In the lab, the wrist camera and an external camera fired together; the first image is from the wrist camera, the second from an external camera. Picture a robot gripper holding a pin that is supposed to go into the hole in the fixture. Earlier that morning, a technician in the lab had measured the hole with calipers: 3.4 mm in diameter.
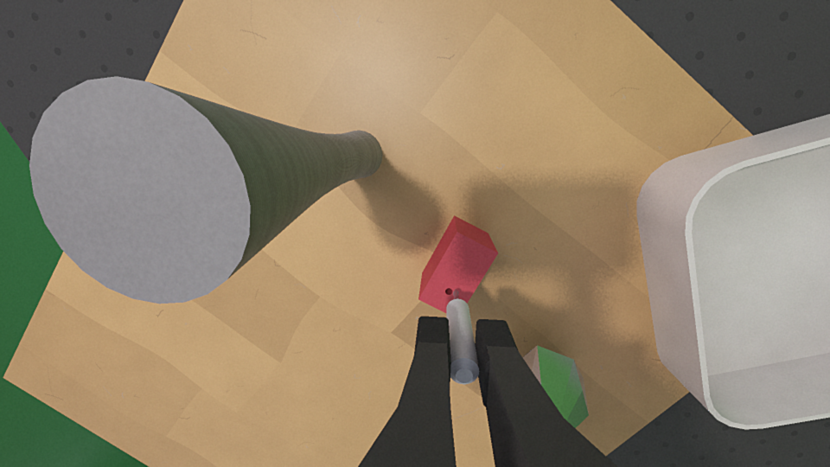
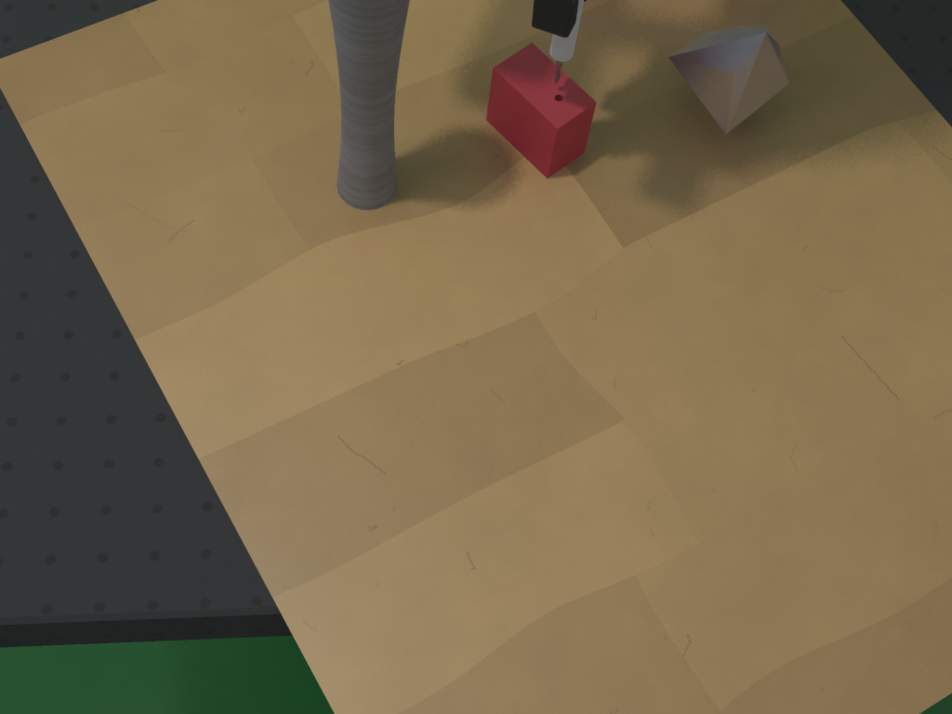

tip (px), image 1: (455, 289)
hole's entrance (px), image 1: (448, 291)
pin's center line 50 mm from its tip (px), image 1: (462, 357)
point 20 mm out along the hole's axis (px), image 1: (450, 312)
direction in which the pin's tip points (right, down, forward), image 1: [0.07, -0.26, 0.96]
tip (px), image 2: (555, 84)
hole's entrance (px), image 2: (558, 98)
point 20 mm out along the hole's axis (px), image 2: (565, 64)
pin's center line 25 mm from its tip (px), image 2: (563, 41)
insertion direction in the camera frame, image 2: [-0.07, 0.46, 0.88]
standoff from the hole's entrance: 3.5 mm
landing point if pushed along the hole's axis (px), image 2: (554, 90)
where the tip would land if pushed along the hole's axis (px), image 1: (455, 285)

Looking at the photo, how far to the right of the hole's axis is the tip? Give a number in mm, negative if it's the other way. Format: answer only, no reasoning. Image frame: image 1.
3.1

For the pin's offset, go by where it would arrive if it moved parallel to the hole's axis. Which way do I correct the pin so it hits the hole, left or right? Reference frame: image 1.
left

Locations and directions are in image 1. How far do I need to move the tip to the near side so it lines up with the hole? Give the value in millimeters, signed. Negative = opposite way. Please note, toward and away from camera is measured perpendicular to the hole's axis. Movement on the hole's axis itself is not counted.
-2.6

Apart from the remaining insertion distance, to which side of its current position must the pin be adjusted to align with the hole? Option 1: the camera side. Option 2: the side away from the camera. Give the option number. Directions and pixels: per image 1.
2

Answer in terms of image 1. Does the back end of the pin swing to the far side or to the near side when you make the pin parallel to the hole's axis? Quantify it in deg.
0°
